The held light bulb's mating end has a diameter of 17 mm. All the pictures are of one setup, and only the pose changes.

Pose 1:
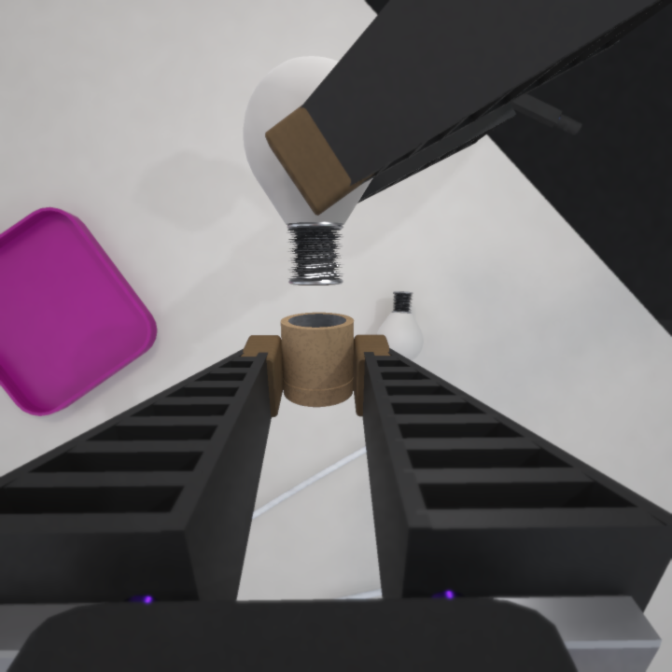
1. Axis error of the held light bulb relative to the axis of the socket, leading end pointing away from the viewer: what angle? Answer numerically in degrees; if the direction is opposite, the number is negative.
-4
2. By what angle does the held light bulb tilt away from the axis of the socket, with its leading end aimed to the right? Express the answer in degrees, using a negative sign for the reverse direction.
0
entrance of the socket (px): (317, 320)
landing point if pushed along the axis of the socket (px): (316, 320)
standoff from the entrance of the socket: 11.2 mm

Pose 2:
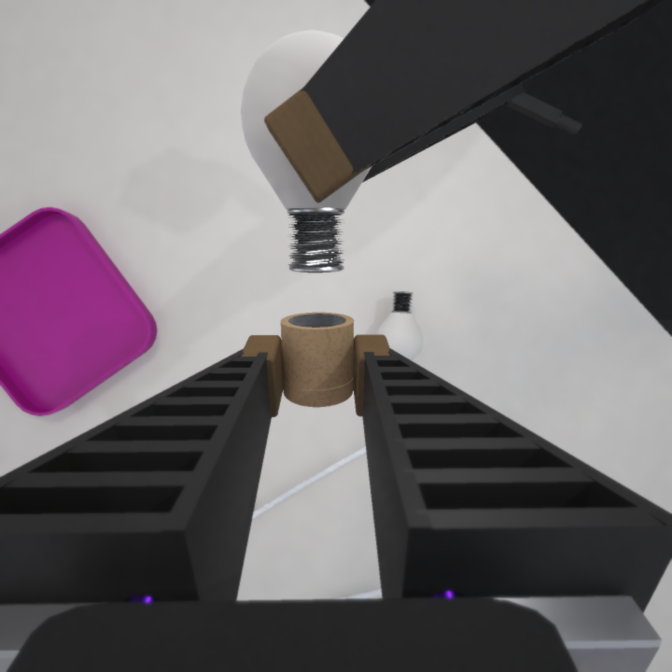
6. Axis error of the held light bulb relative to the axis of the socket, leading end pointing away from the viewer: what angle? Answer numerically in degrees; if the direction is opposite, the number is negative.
0
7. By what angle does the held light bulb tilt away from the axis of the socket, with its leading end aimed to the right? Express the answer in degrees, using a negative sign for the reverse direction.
0
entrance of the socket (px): (317, 320)
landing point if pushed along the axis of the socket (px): (317, 320)
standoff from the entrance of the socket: 15.2 mm

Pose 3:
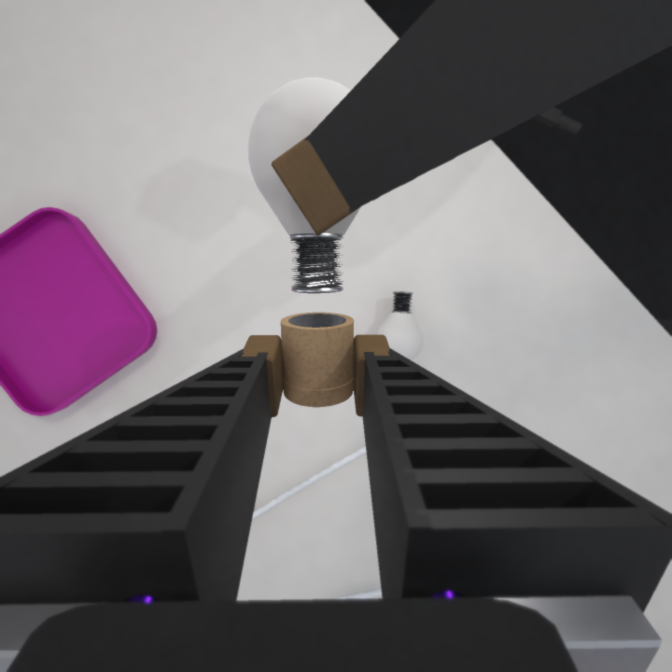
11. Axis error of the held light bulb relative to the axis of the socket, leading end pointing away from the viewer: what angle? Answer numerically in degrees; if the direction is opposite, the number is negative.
-4
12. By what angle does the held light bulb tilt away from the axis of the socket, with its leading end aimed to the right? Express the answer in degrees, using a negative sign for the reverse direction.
0
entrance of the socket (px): (317, 320)
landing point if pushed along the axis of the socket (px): (317, 316)
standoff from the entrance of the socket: 8.2 mm

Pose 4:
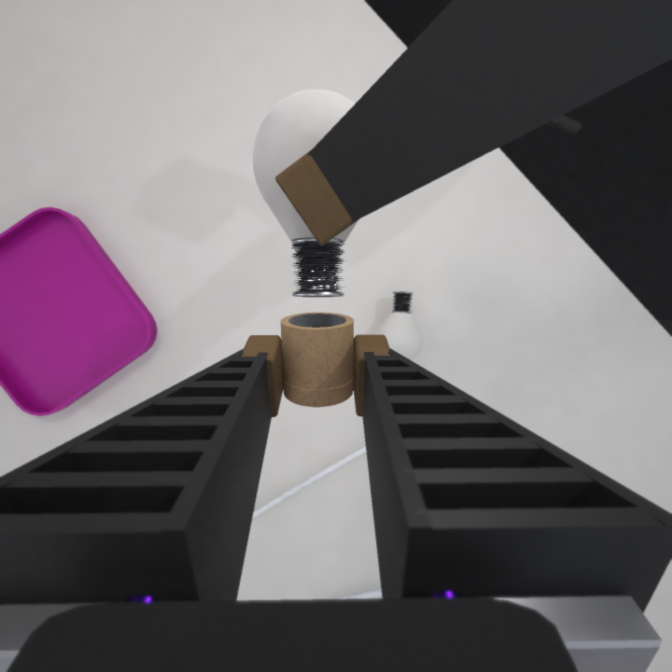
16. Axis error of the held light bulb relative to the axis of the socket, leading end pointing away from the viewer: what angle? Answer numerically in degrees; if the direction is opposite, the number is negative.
-9
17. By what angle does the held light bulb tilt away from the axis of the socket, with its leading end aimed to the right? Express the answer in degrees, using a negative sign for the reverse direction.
0
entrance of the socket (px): (317, 320)
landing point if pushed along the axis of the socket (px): (318, 316)
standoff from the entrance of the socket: 6.5 mm
